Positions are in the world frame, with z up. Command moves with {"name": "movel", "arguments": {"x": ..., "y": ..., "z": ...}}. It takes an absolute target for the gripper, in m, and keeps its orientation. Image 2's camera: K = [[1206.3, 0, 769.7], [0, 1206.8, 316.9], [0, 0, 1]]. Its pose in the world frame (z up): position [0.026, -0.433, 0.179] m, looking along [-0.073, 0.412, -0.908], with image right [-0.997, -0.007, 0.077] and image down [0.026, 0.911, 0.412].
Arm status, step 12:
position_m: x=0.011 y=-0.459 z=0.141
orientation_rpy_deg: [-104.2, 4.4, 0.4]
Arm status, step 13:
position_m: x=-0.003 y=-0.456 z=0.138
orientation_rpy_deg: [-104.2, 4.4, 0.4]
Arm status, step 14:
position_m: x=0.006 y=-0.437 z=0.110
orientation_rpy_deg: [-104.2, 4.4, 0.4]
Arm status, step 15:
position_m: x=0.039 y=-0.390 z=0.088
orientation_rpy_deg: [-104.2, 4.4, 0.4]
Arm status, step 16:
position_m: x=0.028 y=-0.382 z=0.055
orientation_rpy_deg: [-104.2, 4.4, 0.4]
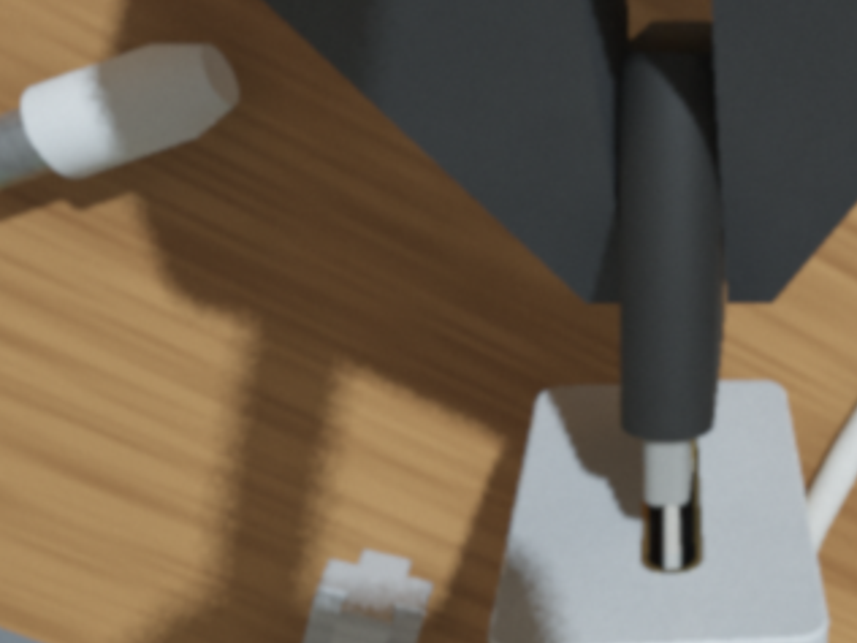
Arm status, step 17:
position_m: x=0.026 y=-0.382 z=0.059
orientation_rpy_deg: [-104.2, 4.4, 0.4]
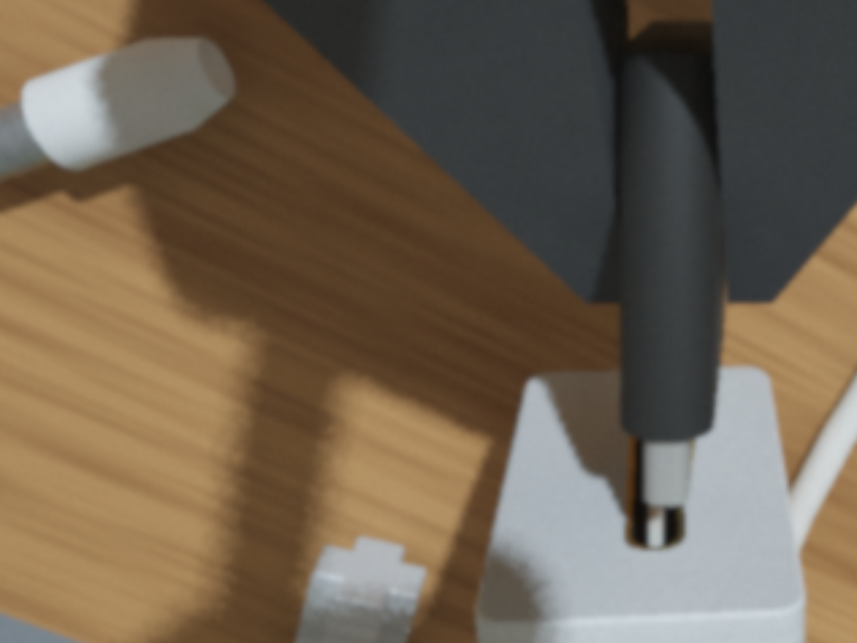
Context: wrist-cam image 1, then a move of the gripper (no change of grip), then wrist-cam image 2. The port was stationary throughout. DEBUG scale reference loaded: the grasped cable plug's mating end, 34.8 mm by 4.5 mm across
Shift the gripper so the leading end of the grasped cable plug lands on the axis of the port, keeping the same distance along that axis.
{"name": "movel", "arguments": {"x": 0.029, "y": -0.382, "z": 0.055}}
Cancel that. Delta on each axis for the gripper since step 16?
x=-0.002 y=0.000 z=0.004
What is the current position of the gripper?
x=0.026 y=-0.382 z=0.059
